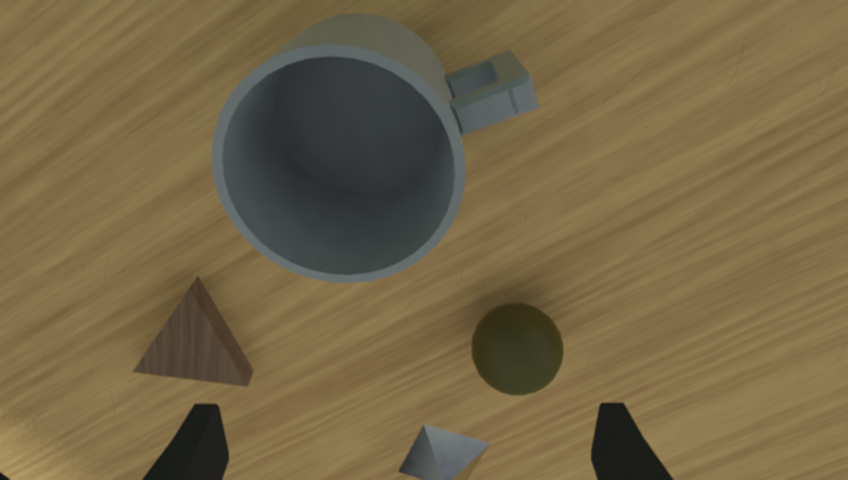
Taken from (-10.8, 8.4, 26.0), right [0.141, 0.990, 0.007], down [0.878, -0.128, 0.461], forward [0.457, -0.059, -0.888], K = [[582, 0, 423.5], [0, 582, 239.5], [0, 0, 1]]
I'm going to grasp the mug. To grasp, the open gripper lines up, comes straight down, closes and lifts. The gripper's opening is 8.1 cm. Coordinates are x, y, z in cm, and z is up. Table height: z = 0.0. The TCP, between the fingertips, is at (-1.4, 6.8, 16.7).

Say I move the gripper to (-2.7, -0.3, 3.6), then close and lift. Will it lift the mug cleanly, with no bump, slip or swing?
Yes

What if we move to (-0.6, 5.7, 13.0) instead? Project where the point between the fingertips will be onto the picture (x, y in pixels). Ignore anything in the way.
(374, 357)

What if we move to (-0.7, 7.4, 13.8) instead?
(434, 365)
